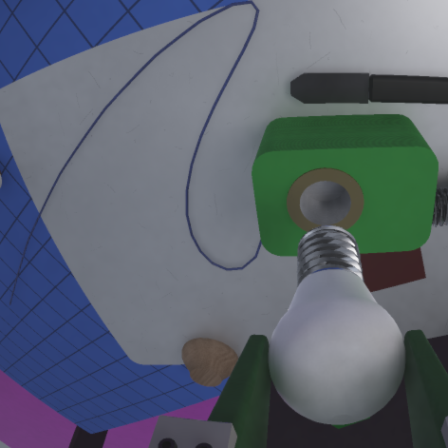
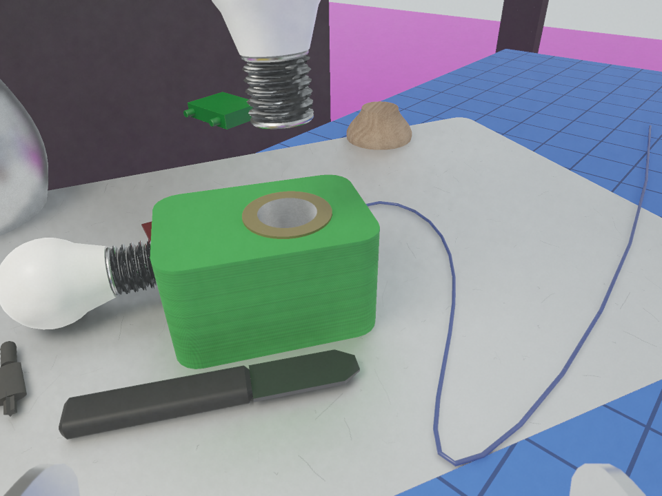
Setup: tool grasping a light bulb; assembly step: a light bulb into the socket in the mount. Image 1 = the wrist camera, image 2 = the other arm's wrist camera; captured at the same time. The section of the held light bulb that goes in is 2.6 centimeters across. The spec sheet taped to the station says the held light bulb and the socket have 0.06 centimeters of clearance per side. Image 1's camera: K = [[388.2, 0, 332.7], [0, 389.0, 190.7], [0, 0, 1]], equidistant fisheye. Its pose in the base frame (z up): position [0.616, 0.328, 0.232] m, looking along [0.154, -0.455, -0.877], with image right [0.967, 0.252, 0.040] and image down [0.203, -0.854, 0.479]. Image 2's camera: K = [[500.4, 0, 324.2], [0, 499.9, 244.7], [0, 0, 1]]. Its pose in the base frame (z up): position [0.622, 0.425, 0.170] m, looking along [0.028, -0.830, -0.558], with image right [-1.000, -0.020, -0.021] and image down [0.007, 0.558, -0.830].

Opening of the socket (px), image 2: (287, 212)
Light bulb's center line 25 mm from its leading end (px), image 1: (331, 291)
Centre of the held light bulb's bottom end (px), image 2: (282, 120)
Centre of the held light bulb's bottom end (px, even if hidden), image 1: (327, 247)
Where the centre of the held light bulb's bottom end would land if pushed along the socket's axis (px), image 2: (289, 217)
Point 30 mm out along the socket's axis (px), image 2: (282, 150)
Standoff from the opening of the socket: 45 mm

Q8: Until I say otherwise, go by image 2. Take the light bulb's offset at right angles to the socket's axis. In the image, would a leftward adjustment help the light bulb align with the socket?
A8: Yes

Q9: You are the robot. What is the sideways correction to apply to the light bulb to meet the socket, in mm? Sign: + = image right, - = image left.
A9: -1 mm
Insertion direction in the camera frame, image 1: [-0.04, -0.48, 0.88]
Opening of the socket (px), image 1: (325, 203)
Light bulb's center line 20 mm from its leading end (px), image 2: (276, 67)

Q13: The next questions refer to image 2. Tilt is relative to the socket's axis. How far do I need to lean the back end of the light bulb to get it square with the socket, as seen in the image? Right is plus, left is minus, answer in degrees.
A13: 2.2°

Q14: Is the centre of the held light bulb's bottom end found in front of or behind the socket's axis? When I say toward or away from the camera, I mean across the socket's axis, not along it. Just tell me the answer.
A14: In front

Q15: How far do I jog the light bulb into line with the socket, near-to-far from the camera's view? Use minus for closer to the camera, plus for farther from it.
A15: +5 mm
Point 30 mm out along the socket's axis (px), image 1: (326, 236)
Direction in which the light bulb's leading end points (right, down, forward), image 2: [0.07, 0.87, 0.49]
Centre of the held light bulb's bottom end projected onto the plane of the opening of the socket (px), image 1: (325, 195)

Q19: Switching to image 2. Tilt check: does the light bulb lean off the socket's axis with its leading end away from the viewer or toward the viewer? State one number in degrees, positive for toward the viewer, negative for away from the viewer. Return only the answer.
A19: 4.8

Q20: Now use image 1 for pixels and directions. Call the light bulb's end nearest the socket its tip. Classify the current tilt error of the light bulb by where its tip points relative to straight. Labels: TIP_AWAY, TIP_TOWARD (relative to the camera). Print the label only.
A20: TIP_TOWARD
